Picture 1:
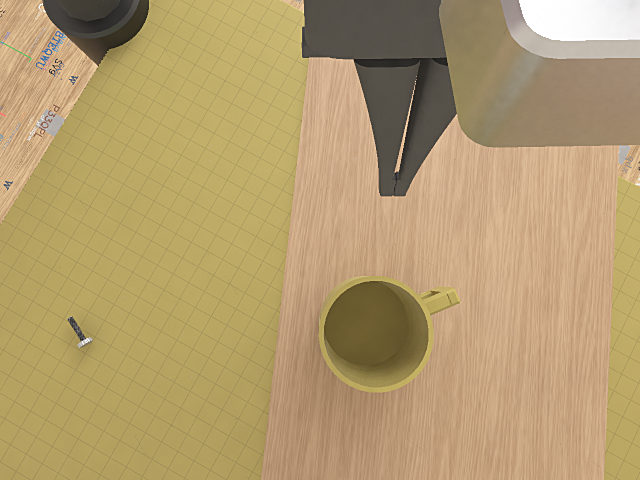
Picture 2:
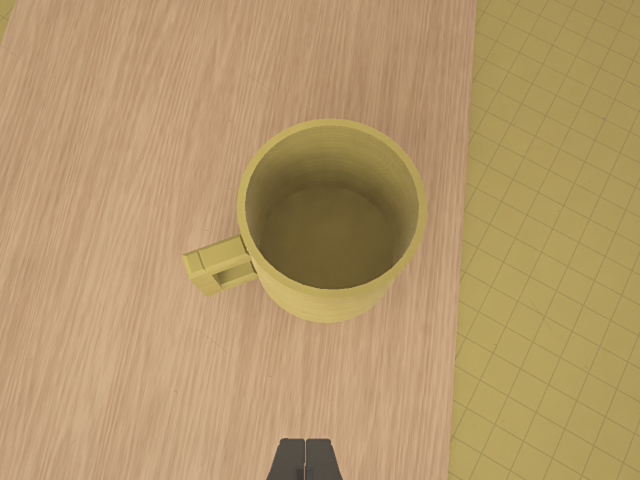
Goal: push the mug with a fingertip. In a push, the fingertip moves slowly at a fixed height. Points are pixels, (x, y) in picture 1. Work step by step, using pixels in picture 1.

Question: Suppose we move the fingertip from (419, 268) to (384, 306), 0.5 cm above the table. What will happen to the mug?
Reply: Center of mass: (375, 323)
Looking along the push, its line passes 0.1 cm left of the center of mass.
That leaves almost no lever to turn it.
Answer: It slides along with almost no turn.
